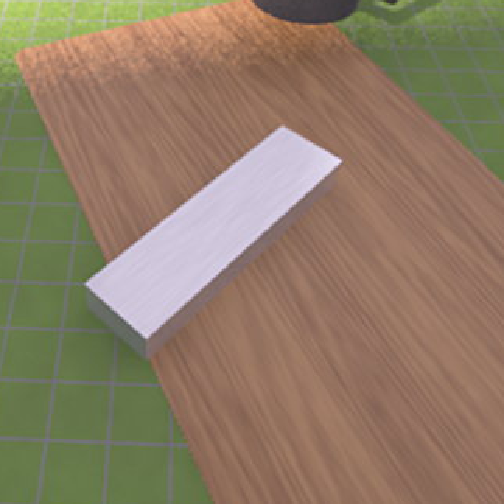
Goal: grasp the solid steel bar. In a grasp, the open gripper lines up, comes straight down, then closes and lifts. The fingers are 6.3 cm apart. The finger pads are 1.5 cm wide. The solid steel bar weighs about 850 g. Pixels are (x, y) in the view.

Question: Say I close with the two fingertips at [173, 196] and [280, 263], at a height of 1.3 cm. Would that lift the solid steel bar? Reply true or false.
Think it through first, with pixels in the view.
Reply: Way in: clear.
The fingers overlap it by 0.7 cm from their tips.
Width at the pads: 3.8 cm
Once gripped, the pads press on it head-on.
Weight: about 850 g
Center of mass: [221, 230], 0.1 cm horizontally from the middle of where it's gripped
The pads can hold that.
Answer: true
